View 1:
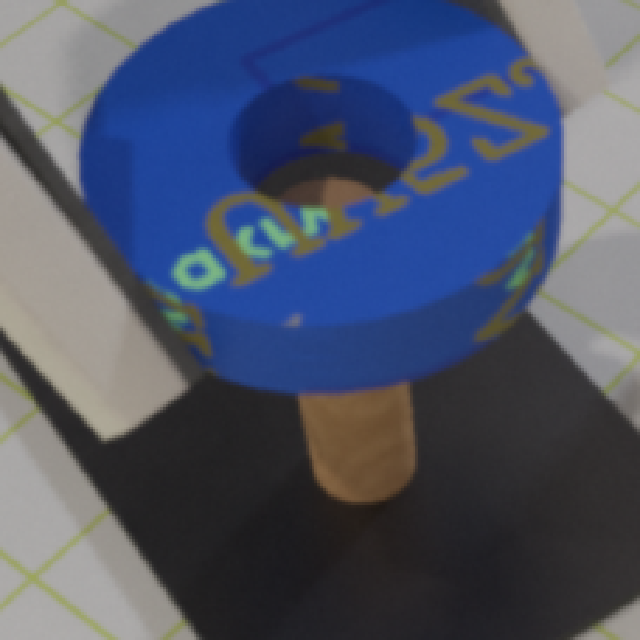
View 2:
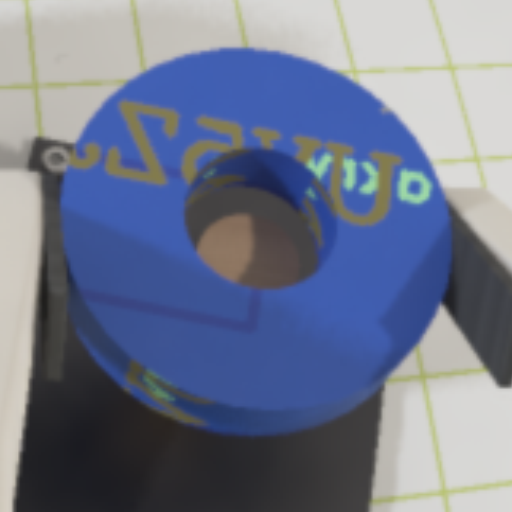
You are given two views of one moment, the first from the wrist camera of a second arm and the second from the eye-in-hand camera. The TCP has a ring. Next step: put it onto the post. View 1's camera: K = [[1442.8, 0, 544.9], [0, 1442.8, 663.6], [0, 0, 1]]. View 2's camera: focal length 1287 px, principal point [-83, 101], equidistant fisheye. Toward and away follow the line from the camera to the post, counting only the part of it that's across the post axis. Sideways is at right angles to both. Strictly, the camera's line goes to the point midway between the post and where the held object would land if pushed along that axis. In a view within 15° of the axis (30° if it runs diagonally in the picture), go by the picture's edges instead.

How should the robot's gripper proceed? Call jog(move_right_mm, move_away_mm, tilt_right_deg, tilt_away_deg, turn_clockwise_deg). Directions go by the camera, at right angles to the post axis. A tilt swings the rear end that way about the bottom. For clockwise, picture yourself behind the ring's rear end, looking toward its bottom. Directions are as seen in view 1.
jog(-1.1, 0.2, 0, 0, 0)
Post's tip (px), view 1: [327, 224]
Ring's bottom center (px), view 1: [334, 215]
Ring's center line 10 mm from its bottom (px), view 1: [325, 153]
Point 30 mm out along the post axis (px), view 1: [294, 20]
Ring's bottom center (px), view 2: [245, 252]
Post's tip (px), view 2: [248, 262]
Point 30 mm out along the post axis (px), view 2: [293, 165]
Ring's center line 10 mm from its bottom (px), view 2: [258, 223]
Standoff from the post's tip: 1.5 mm
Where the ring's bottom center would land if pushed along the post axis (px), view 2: [243, 257]
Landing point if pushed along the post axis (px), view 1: [335, 224]
